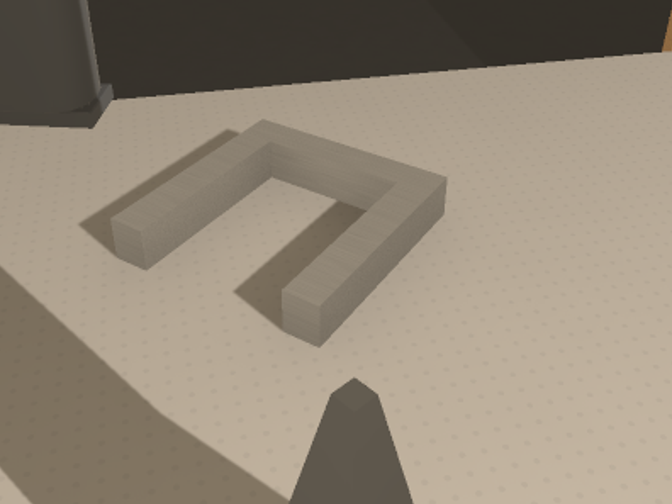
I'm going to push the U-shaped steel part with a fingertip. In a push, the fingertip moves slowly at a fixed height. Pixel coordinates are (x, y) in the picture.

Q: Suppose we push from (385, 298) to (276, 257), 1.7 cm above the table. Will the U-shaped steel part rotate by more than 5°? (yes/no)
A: yes
